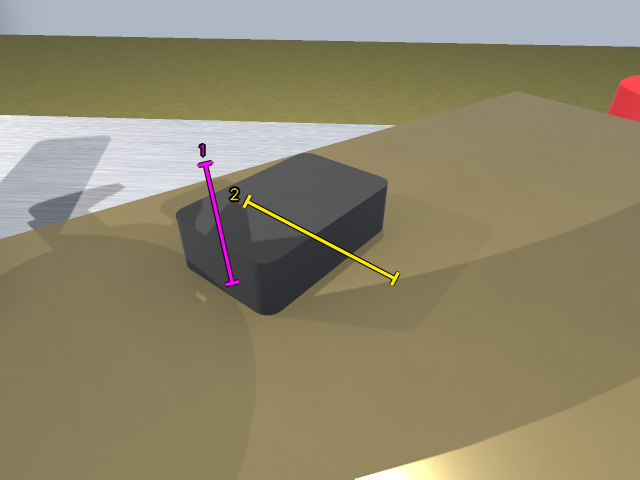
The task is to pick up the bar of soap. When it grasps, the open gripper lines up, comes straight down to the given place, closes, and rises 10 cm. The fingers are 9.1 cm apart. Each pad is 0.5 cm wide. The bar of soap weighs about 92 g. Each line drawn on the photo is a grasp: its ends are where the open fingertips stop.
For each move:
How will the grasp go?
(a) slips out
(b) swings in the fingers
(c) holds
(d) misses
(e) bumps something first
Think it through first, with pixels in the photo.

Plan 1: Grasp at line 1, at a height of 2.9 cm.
Open fingertips: (205, 163) and (232, 283)
Way in: clear.
Between the pads: nothing. They close 0.4 cm short of it.
Answer: d
